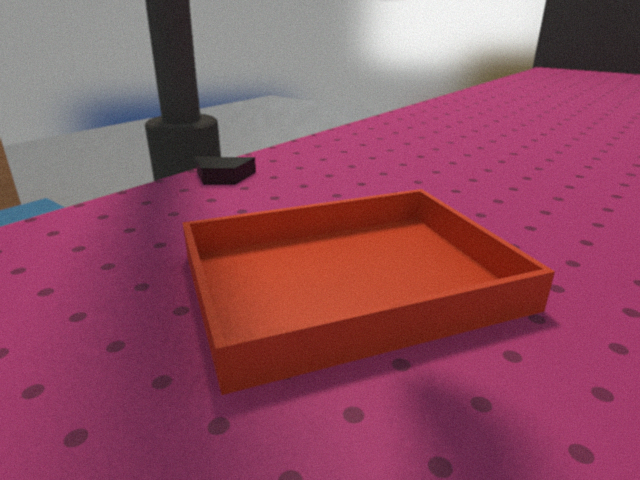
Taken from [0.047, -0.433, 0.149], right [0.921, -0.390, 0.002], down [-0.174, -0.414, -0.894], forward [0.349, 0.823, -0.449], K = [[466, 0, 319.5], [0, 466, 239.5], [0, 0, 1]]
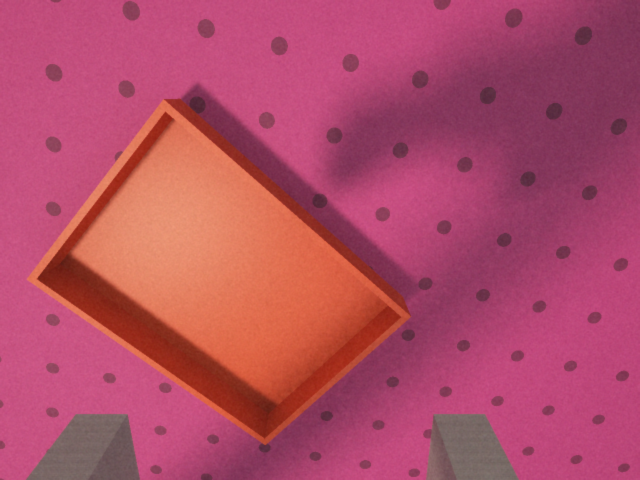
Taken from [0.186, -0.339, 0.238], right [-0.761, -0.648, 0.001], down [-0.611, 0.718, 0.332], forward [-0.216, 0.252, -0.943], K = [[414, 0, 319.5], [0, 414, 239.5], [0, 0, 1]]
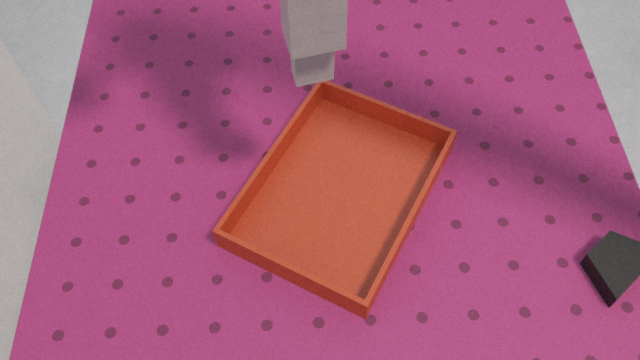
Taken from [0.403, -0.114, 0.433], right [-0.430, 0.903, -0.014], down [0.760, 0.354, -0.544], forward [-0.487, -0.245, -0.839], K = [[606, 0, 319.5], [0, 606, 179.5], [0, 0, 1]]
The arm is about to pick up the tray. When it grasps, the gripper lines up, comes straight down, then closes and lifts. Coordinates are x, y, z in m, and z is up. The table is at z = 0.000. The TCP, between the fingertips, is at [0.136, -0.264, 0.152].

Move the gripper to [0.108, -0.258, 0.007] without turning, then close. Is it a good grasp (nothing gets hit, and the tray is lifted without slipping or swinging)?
No.

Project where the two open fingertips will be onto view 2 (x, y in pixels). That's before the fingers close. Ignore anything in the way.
[266, 287] and [394, 287]

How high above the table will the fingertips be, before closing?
0.007 m

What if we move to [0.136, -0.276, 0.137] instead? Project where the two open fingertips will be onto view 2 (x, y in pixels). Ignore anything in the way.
[178, 382] and [446, 383]

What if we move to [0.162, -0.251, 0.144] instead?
[44, 405] and [325, 405]
